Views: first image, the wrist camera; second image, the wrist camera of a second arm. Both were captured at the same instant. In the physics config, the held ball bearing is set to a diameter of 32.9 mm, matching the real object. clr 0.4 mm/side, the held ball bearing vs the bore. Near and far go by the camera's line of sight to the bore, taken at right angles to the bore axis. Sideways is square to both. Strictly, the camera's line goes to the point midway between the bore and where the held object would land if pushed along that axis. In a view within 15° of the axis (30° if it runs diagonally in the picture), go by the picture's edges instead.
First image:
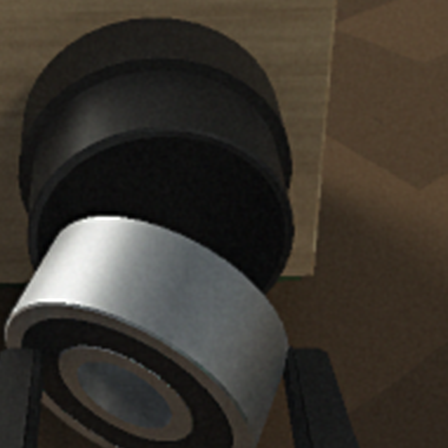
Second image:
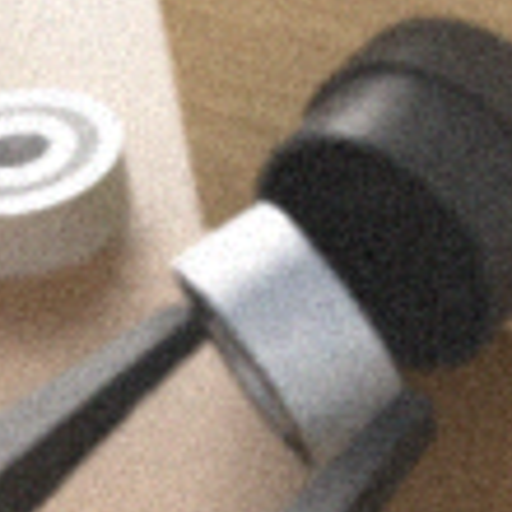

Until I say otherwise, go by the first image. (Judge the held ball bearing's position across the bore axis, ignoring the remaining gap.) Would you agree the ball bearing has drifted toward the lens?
No
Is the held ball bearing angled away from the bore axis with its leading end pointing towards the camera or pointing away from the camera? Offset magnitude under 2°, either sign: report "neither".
Towards
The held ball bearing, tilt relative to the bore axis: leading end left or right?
Right
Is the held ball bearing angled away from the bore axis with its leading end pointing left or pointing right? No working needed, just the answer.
Right
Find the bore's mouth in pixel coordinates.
[161, 240]
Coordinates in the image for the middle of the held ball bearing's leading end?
[165, 306]
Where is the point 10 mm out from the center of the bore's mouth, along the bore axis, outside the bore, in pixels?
[166, 294]
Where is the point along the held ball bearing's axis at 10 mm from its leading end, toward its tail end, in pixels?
[133, 374]
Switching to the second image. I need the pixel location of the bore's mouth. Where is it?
[373, 257]
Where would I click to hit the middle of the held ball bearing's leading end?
[335, 317]
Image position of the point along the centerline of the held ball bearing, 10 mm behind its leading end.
[267, 363]
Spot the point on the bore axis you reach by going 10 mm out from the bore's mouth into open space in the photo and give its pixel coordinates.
[329, 303]
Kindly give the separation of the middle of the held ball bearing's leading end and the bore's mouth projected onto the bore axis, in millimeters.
9.2 mm
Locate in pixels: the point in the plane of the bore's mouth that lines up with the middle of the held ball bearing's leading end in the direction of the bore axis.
[375, 274]
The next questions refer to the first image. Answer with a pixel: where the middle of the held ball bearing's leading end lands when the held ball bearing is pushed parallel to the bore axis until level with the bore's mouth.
[161, 256]
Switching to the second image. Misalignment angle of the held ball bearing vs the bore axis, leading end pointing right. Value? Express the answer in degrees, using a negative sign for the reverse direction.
12
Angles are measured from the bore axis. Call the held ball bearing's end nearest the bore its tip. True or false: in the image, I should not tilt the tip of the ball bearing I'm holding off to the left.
False
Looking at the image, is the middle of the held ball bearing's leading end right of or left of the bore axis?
Right
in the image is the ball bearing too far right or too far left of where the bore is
too far right
